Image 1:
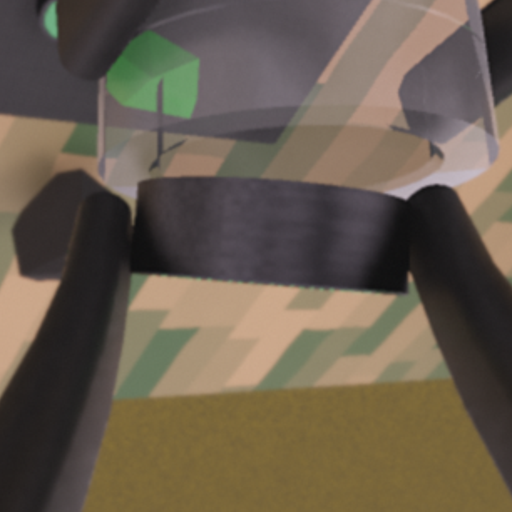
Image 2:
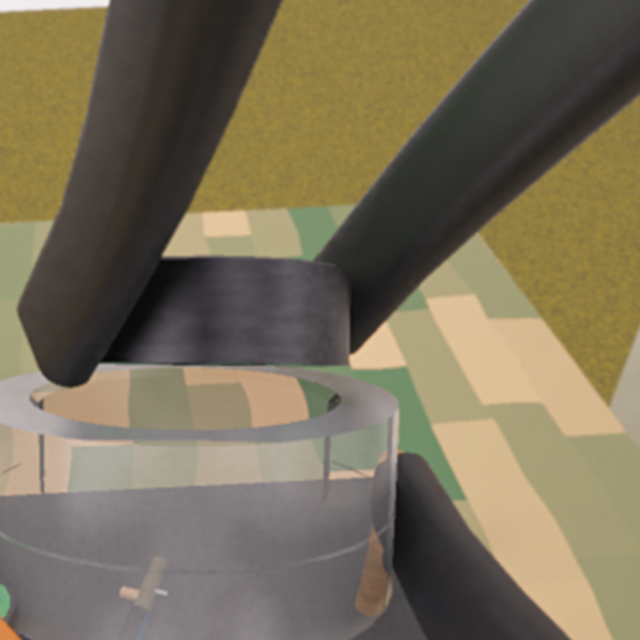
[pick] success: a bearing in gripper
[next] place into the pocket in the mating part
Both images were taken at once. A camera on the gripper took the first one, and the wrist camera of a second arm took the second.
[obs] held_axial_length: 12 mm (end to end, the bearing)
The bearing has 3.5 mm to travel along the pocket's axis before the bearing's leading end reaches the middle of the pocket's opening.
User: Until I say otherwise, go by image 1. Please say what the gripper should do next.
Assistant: Swing the bearing's rear end 7° right and 8° toward the camera, pivoting on its leading end. Shift the bearing 3.1 mm right and 0.7 mm away from the camera. Then guide it straight in.
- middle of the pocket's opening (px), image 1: [294, 170]
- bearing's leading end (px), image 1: [272, 195]
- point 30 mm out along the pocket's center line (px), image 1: [308, 404]
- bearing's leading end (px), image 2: [205, 364]
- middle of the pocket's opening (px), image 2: [183, 393]
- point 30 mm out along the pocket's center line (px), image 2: [184, 154]
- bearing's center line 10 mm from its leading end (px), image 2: [206, 287]
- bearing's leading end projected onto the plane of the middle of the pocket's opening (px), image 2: [205, 391]
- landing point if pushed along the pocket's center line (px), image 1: [271, 170]
